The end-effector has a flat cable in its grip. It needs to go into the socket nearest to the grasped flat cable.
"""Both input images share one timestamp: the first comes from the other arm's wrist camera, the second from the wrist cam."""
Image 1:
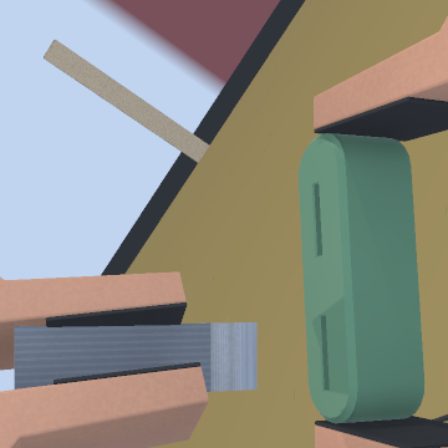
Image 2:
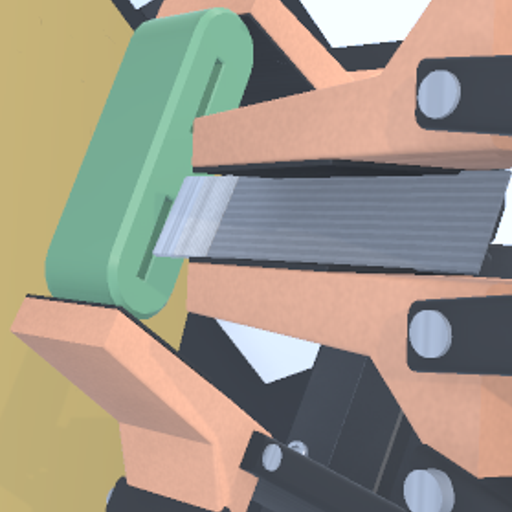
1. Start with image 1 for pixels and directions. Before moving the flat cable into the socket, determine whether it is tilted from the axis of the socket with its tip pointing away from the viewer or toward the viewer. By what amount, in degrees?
0°

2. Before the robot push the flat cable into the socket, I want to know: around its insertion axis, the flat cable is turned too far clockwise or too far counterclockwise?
Too far clockwise

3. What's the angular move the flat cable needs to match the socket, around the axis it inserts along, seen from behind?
4 degrees counterclockwise

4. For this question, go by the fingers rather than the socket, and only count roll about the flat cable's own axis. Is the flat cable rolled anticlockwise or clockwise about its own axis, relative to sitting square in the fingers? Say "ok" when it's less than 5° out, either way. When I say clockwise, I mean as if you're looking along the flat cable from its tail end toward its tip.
Clockwise

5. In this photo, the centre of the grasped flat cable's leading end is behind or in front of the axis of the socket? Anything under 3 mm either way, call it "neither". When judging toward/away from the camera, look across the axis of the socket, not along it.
Behind

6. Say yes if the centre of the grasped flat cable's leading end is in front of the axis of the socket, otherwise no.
No
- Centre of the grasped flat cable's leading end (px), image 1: [255, 355]
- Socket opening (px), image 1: [323, 353]
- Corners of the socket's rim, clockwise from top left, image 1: [319, 317], [324, 316], [328, 390], [323, 390]
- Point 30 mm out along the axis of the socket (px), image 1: [179, 358]
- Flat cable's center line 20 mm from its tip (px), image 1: [161, 358]
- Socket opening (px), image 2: [156, 238]
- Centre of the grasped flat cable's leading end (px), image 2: [170, 216]
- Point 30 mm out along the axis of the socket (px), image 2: [318, 244]
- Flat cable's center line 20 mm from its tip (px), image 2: [283, 218]
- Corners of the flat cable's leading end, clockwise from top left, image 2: [185, 176], [189, 179], [155, 256], [152, 253]
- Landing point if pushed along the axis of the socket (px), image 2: [122, 215]
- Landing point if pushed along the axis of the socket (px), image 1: [300, 354]
